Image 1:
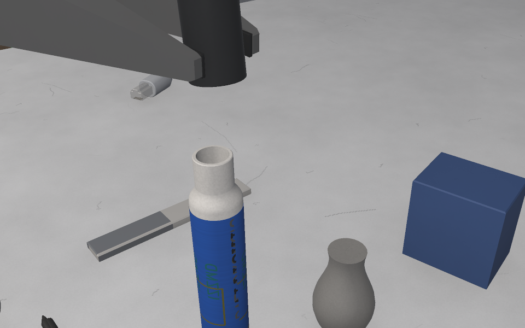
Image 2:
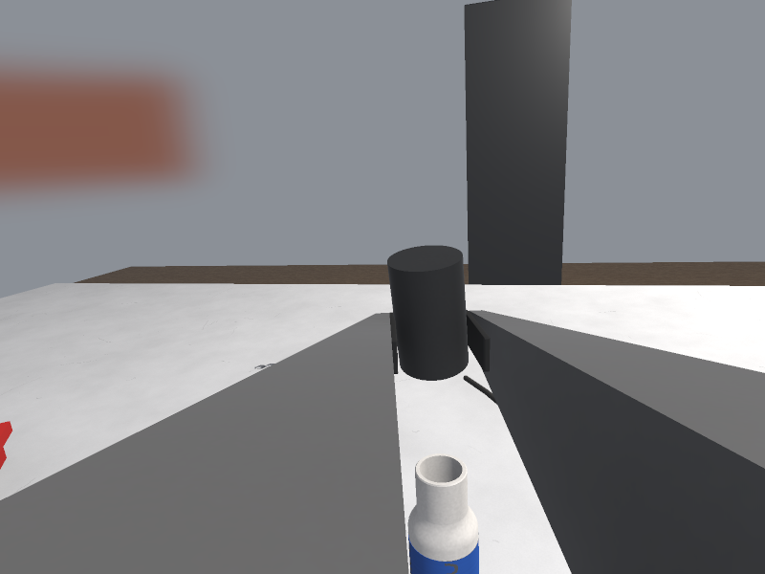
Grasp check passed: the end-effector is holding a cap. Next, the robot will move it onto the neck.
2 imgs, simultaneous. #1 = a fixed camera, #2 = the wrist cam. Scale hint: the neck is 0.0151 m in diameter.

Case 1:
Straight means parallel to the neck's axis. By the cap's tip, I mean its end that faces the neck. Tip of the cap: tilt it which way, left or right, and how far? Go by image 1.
3° to the left
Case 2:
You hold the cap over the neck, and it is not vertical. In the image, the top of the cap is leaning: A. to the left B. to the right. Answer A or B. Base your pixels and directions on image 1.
A
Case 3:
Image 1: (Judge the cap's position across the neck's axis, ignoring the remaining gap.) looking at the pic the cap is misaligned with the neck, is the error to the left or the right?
to the right
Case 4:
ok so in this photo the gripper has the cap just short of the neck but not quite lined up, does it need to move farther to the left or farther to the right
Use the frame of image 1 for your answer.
farther to the left
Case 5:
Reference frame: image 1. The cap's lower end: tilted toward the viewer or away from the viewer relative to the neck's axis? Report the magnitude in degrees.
9° toward
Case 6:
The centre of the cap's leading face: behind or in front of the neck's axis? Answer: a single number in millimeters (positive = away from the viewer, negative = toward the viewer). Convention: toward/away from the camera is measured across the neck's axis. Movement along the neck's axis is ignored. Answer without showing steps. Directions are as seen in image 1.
-4
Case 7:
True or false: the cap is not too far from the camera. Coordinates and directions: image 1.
True
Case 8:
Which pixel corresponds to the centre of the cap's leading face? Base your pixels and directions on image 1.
(217, 79)
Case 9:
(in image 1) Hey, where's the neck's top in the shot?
(212, 154)
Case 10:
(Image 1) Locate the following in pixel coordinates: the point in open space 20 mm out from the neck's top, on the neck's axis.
(208, 105)
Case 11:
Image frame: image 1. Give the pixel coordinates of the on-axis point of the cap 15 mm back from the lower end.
(212, 33)
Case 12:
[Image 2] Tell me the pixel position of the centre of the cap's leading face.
(433, 361)
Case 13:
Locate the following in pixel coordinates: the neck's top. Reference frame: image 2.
(440, 468)
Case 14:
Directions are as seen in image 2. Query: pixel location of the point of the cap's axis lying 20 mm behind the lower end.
(428, 297)
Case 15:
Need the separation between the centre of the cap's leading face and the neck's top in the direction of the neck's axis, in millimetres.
31
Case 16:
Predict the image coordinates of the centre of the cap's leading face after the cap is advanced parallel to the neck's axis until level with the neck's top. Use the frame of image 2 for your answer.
(437, 457)
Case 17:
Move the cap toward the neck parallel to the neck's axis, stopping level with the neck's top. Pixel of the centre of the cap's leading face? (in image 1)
(222, 159)
